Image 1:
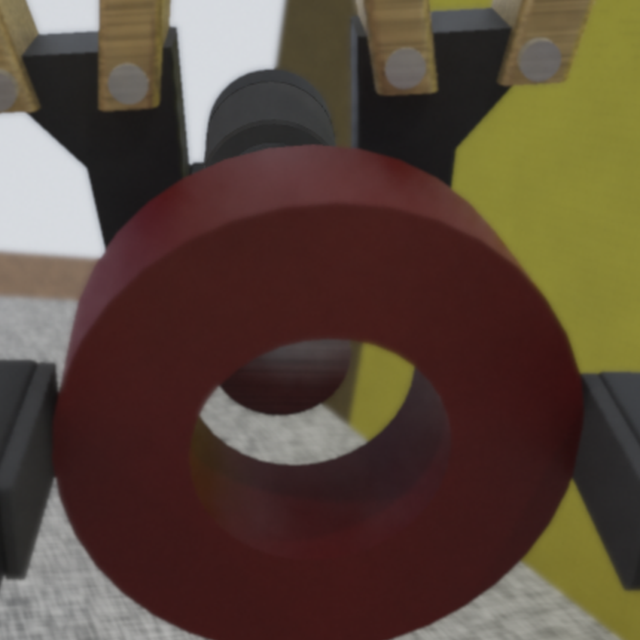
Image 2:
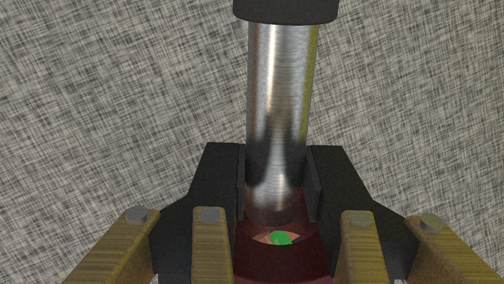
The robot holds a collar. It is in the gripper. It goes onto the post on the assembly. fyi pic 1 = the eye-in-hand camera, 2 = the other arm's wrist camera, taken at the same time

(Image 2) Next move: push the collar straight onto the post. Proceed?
Not yet. Tilt the collar's tail end 4 degrees to the left, pivoting on its leading end. Then guide it straight on.
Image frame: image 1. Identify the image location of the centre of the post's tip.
(280, 355)
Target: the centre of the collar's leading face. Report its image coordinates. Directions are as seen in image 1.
(301, 369)
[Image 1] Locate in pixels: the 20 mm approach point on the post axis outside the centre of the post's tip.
(284, 447)
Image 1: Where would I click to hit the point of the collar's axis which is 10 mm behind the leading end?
(311, 412)
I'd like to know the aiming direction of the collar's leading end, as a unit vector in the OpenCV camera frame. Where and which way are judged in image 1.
[-0.07, -0.47, 0.88]
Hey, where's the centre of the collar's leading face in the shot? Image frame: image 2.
(278, 214)
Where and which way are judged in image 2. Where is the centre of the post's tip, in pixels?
(271, 208)
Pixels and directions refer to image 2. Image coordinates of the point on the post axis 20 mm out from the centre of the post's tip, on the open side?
(268, 254)
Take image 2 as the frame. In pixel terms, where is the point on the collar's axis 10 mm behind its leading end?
(278, 238)
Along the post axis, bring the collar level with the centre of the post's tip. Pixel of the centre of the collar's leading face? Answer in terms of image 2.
(279, 207)
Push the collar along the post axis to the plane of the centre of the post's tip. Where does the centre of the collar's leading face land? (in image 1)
(300, 357)
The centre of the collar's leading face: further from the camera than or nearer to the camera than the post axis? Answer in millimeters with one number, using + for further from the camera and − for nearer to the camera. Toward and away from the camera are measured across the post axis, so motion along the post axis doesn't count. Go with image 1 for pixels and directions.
+0.4
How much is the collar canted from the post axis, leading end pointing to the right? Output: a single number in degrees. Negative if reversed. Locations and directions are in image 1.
-4
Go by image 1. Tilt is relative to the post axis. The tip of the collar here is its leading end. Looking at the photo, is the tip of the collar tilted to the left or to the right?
To the left.
